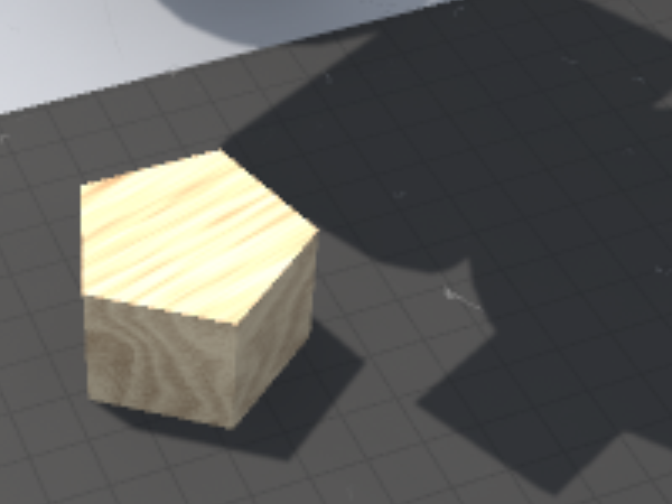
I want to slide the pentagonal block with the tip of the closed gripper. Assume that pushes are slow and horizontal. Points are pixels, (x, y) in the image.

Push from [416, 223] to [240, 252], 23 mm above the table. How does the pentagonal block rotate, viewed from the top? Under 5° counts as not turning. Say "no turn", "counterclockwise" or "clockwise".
no turn
